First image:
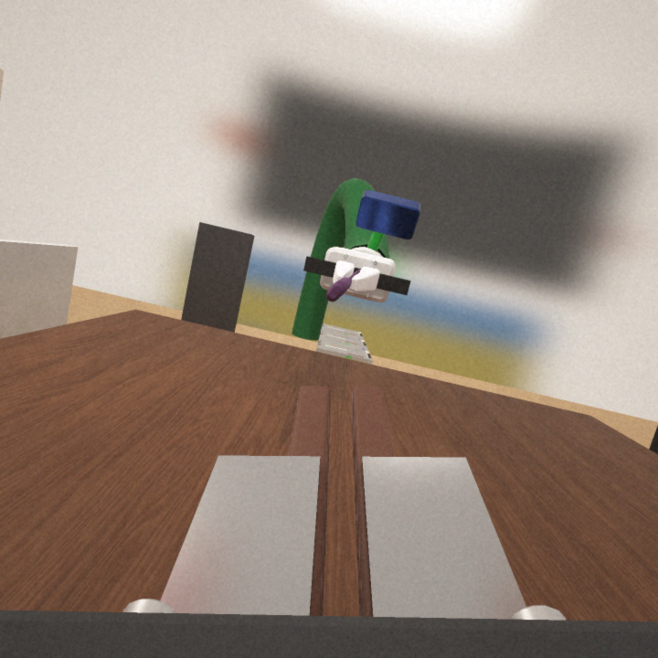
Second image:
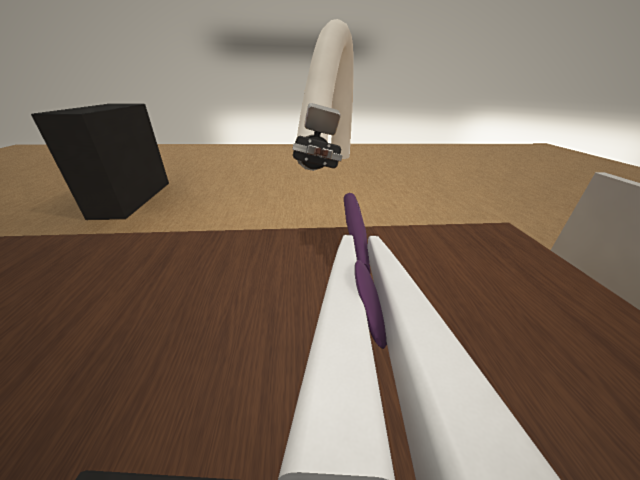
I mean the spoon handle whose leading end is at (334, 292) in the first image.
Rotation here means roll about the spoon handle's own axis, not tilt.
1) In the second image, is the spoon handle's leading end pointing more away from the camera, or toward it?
Away
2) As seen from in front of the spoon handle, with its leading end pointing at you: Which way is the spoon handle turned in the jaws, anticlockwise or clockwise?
Clockwise
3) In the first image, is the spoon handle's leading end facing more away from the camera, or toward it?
Toward
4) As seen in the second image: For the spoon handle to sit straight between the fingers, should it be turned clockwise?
Yes
